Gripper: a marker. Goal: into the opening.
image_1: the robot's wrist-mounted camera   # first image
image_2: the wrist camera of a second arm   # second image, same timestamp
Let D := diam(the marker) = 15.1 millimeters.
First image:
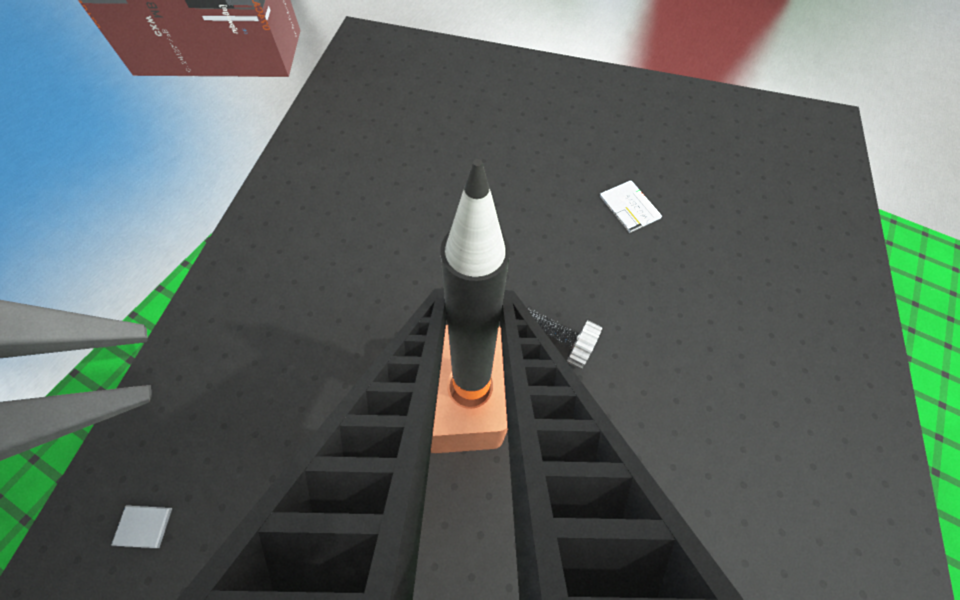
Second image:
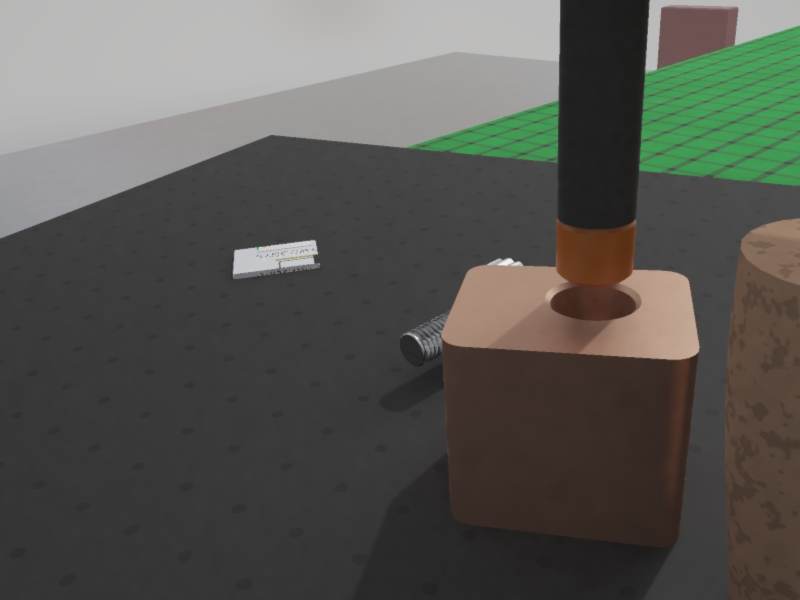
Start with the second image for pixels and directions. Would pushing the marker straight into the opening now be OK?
Yes. It's lined up and straight, so push it straight in.
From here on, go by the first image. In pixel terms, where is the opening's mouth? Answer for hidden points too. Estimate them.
(470, 385)
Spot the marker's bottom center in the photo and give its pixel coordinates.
(471, 381)
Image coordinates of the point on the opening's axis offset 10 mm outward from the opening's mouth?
(470, 378)
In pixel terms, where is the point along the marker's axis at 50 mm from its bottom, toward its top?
(472, 333)
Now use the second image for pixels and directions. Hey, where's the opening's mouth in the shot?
(592, 299)
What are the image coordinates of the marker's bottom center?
(593, 273)
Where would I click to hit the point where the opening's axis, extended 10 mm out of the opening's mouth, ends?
(594, 253)
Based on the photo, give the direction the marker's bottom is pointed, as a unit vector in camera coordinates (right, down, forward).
[0.07, 0.90, 0.44]
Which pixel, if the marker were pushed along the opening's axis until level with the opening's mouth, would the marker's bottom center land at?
(592, 297)
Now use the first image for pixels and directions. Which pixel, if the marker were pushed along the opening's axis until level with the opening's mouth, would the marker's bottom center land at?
(471, 385)
